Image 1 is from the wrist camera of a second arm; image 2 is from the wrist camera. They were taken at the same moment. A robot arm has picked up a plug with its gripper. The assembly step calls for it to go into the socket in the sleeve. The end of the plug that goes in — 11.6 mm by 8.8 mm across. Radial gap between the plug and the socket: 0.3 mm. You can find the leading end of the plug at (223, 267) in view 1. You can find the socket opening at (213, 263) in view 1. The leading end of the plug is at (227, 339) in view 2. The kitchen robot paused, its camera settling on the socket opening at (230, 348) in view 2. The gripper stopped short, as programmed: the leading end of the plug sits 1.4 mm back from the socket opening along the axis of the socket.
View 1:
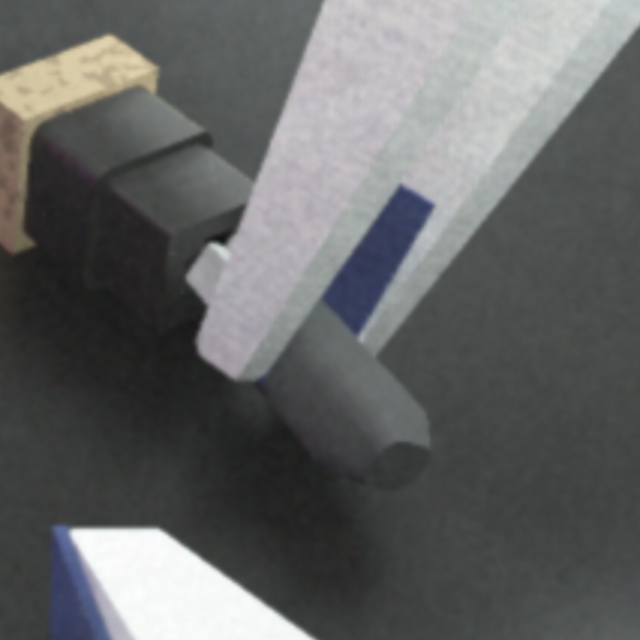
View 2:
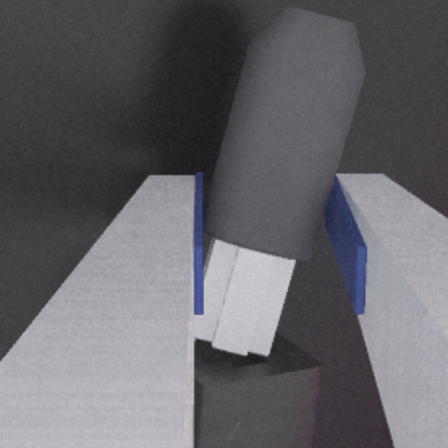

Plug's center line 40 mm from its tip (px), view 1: (364, 429)
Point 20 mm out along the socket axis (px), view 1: (303, 334)
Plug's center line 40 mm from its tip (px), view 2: (302, 71)
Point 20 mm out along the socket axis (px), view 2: (242, 216)
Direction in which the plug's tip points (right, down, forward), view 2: [-0.26, 0.96, 0.14]
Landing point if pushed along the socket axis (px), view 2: (226, 348)
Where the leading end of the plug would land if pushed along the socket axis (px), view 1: (217, 262)

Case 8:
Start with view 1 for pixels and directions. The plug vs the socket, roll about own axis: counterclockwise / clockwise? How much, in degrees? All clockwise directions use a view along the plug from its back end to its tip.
Clockwise, 30°

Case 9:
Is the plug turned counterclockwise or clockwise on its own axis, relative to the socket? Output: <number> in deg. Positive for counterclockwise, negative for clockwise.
-30

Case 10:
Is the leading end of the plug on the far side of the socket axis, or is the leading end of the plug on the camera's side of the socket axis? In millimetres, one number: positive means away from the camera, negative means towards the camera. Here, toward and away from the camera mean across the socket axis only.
1

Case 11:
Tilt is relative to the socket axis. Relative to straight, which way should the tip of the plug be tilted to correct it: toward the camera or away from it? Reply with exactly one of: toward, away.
toward

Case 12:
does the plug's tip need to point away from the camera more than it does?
no

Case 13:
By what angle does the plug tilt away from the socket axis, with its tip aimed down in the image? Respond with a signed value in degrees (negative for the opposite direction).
-8

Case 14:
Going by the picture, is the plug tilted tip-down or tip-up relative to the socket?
tip-up

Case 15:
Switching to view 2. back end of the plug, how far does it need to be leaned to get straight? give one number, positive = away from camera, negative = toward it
-6°
